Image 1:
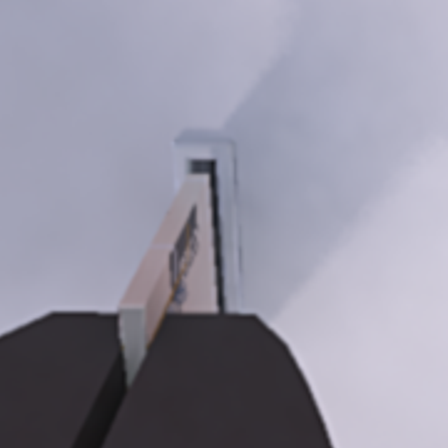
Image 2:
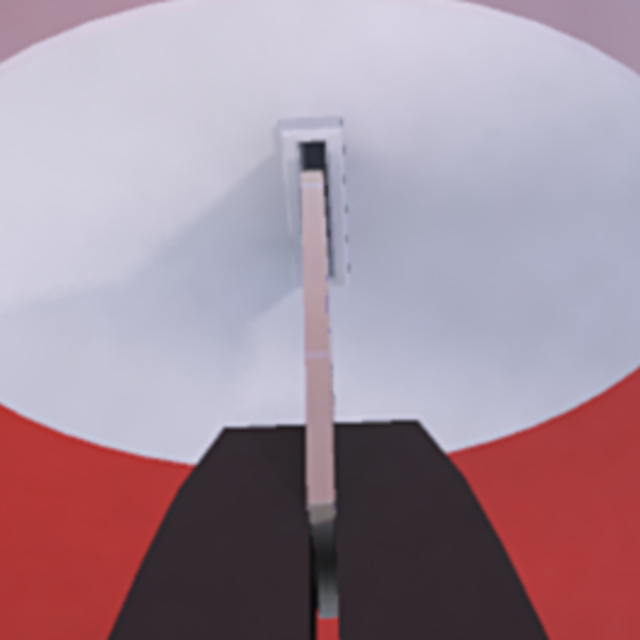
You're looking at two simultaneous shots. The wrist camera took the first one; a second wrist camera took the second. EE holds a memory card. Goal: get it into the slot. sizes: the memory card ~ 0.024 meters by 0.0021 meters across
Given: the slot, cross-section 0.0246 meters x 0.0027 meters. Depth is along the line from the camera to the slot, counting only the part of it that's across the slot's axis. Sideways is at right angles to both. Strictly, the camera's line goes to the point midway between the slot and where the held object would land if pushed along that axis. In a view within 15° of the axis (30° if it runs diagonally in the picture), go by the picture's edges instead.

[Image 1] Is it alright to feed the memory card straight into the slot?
Yes. It's lined up and straight, so guide it straight in.
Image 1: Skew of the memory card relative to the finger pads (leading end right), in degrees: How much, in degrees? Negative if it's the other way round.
0
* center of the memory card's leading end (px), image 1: (205, 285)
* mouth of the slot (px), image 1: (209, 272)
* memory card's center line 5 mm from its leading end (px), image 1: (197, 305)
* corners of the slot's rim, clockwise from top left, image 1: (189, 160), (215, 160), (228, 377), (204, 377)
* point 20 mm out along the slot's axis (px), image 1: (175, 358)
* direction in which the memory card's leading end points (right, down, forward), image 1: [0.01, -0.41, 0.91]
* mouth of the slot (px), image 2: (316, 216)
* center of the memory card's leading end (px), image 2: (316, 240)
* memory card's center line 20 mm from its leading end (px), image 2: (322, 428)
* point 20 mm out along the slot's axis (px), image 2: (322, 397)
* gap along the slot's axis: 3.0 mm
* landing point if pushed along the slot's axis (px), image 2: (315, 215)
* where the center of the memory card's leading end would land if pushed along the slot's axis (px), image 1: (210, 273)
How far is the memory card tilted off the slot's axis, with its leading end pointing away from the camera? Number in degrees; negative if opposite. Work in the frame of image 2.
0
